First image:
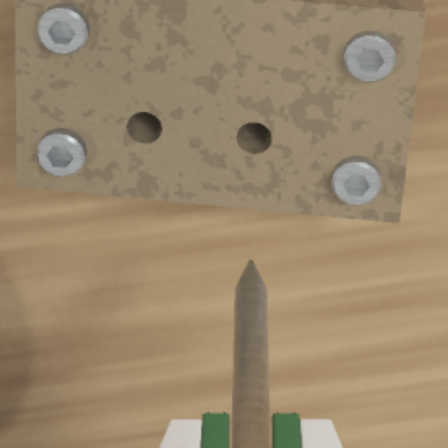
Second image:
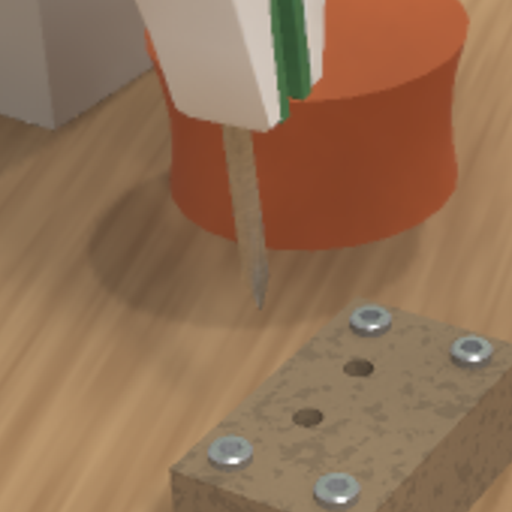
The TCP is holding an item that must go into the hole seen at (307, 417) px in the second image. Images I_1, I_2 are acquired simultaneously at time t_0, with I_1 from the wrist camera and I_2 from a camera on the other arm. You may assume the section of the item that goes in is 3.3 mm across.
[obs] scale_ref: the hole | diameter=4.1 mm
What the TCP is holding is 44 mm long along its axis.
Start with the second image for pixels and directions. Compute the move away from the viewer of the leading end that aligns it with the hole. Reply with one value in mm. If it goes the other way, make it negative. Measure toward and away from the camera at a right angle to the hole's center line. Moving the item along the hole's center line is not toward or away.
-2.2

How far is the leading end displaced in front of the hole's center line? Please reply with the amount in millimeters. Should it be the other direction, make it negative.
-2.2

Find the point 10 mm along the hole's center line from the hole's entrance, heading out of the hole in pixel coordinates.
(304, 352)

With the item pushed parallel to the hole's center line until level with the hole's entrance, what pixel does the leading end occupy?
(267, 409)

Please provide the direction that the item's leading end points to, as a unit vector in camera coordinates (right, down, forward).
[0.09, 0.78, 0.62]

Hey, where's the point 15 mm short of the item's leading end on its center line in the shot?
(246, 208)

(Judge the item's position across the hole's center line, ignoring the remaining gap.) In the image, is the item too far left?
Yes

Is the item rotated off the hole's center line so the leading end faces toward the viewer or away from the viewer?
away

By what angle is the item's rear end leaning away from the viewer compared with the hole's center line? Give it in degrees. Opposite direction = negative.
-3

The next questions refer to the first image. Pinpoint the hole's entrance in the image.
(254, 138)

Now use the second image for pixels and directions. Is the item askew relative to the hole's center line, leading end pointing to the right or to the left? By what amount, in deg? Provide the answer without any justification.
right, 3°

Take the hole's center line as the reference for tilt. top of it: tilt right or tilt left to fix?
right

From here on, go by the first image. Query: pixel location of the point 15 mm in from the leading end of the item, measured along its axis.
(250, 362)

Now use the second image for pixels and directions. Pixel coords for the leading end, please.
(260, 309)

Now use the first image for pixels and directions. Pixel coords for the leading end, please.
(250, 261)

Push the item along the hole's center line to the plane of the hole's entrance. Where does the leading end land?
(260, 181)

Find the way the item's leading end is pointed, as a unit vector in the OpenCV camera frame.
[0.00, -0.34, 0.94]

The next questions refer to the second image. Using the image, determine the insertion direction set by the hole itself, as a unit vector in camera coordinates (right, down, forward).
[0.04, 0.82, 0.58]

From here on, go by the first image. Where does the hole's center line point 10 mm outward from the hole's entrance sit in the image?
(247, 185)

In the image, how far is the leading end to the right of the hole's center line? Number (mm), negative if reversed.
1.4

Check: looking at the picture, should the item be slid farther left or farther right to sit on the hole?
Farther left
